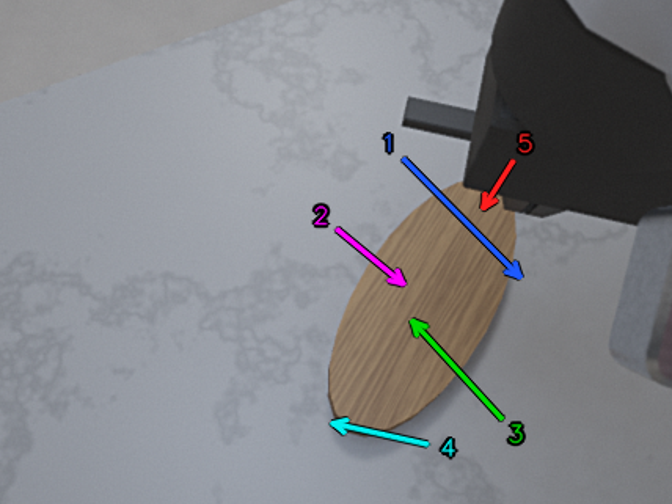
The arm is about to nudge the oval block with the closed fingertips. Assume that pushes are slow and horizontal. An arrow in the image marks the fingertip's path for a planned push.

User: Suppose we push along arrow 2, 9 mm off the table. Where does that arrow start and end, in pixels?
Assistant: From (337, 229) to (403, 283)

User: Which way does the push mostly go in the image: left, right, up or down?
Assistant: right

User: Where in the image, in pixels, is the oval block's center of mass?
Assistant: (423, 302)

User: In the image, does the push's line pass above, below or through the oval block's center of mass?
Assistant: Through it

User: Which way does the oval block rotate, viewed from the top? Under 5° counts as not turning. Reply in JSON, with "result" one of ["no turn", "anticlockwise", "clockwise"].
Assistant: {"result": "no turn"}
